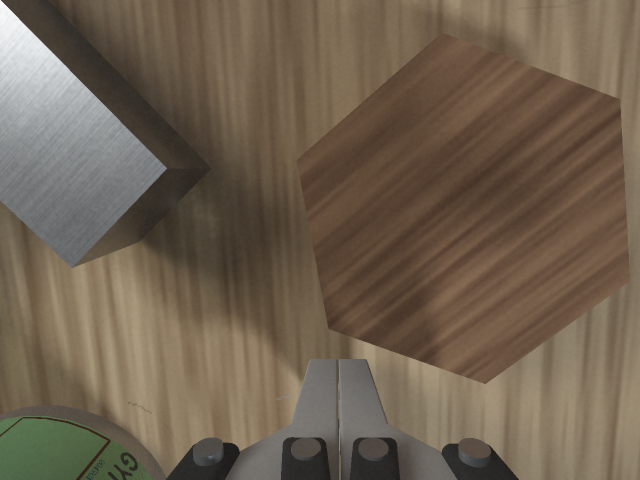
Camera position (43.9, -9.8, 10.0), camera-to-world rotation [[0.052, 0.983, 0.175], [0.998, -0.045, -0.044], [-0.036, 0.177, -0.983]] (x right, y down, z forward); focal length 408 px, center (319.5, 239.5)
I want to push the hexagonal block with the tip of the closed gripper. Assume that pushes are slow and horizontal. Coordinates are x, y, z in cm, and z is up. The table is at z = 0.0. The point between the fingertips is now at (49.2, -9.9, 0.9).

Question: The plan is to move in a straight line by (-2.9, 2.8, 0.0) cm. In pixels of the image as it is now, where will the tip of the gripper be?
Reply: (455, 269)

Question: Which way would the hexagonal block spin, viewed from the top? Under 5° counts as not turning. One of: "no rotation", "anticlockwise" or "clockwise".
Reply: anticlockwise

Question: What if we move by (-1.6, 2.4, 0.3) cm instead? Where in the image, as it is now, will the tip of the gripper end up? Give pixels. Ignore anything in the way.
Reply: (439, 330)

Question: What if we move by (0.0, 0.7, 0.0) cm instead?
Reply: (369, 389)

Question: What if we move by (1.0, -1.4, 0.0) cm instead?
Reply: (283, 430)

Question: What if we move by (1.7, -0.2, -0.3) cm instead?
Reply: (335, 446)
